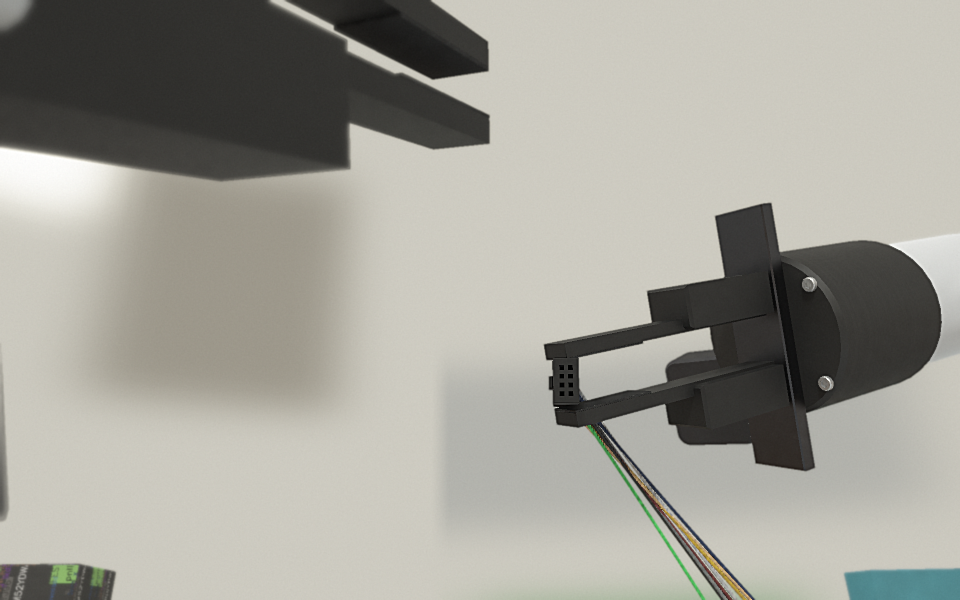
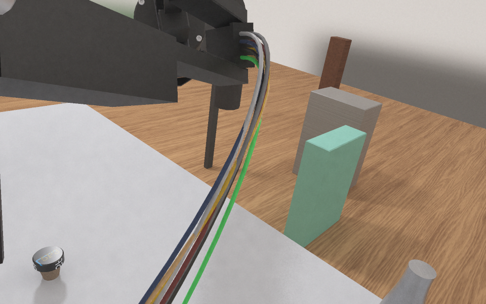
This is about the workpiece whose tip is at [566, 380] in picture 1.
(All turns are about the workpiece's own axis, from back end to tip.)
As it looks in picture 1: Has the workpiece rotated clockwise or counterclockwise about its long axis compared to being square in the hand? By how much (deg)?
Clockwise, 9°
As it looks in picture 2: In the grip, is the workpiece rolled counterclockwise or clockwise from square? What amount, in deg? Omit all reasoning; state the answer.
Counterclockwise, 9°
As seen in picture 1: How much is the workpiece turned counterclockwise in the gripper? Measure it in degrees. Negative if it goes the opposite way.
-9
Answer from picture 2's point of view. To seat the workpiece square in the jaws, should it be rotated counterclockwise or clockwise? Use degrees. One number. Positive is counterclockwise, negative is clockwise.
-9
